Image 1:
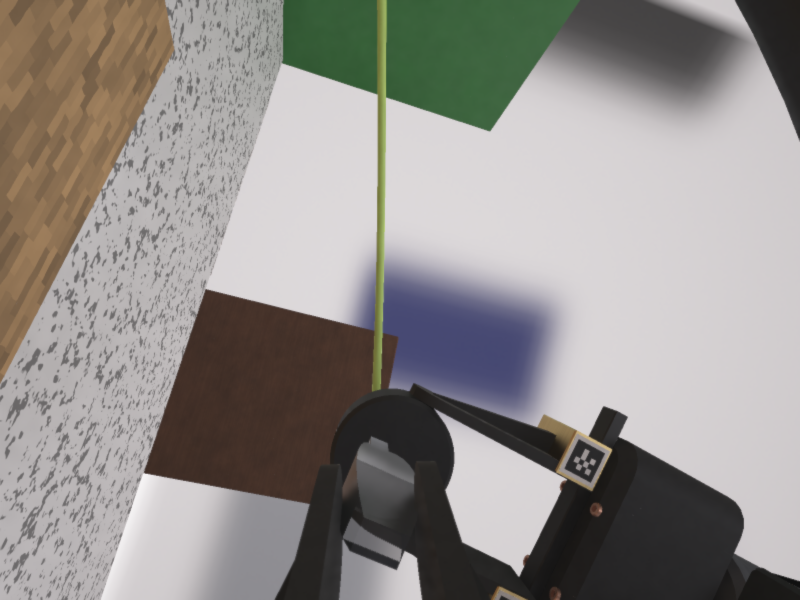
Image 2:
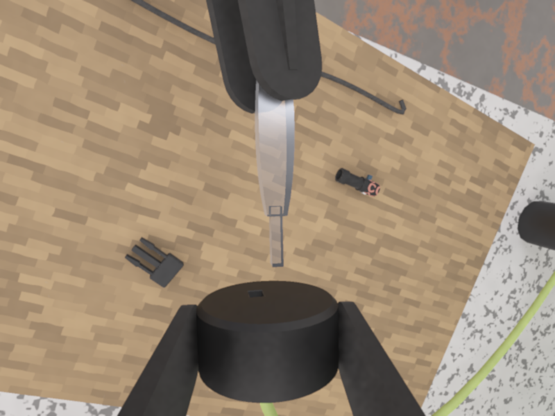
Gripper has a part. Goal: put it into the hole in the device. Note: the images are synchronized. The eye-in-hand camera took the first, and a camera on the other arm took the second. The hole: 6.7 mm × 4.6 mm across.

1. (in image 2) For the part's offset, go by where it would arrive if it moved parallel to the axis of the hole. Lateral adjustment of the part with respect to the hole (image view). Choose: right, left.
Left

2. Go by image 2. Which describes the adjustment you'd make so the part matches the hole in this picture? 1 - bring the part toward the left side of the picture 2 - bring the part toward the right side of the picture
1

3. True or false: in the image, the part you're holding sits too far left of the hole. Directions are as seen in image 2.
False

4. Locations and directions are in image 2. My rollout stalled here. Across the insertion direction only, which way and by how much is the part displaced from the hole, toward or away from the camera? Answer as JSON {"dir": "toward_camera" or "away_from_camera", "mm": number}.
{"dir": "away_from_camera", "mm": 3.0}

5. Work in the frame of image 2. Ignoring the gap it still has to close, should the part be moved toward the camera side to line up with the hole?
Yes
